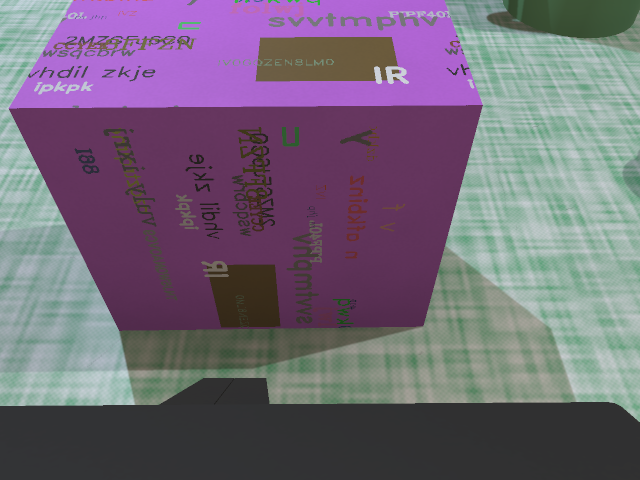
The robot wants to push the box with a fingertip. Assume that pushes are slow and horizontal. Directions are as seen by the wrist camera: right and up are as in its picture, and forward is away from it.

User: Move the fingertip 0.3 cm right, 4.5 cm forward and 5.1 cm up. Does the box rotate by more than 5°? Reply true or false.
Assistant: false

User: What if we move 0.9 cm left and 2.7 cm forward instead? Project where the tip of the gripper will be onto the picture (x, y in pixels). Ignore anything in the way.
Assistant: [218, 364]

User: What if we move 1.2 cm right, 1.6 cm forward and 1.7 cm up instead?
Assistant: [294, 303]

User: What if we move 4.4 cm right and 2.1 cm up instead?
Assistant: [438, 297]

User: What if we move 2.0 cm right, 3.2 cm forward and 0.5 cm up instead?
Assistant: [324, 343]

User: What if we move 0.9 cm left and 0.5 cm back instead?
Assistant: [189, 398]

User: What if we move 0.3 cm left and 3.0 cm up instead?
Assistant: [221, 253]
